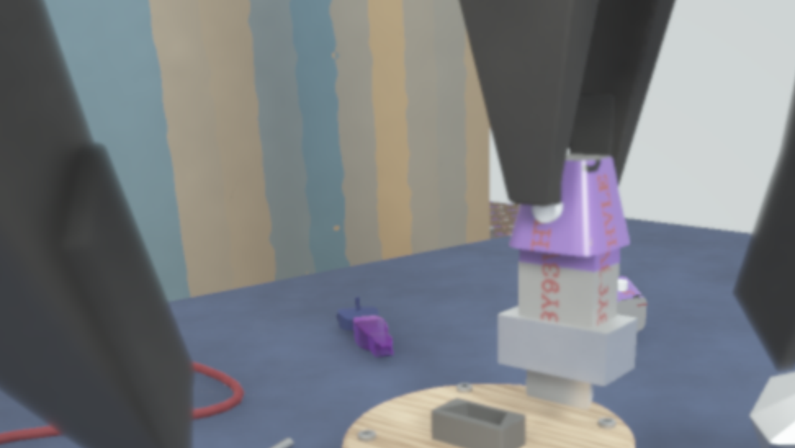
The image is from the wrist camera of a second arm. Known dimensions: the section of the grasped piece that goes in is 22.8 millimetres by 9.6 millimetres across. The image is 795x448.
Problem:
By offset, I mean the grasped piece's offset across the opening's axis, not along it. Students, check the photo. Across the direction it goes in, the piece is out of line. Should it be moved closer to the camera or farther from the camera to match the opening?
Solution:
Closer
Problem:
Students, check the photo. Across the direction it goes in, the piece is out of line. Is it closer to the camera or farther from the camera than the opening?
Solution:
Farther
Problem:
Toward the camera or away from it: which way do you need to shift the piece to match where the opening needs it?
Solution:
Toward
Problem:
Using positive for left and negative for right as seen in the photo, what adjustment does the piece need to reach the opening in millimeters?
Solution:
+27.2 mm
